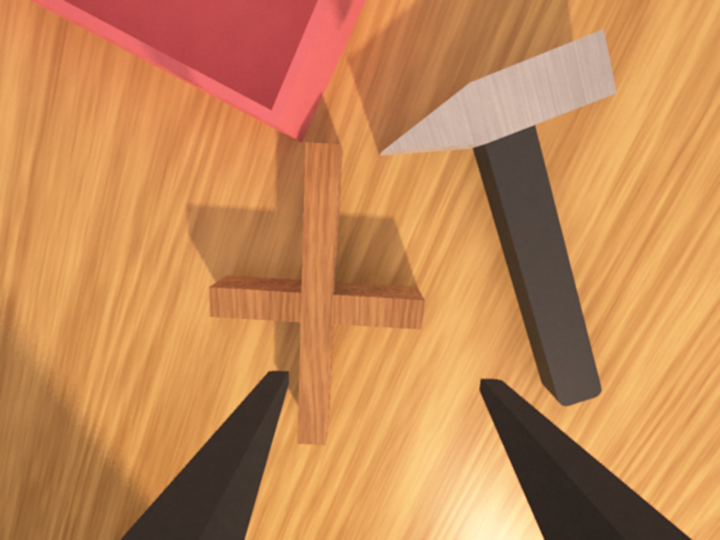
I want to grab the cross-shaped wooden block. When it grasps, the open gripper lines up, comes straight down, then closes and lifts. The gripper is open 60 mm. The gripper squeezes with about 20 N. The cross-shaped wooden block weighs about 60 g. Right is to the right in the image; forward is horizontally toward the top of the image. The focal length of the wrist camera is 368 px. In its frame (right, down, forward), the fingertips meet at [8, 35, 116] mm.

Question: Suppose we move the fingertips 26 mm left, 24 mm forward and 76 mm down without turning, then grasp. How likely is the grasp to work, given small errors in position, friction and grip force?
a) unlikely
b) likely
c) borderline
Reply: c
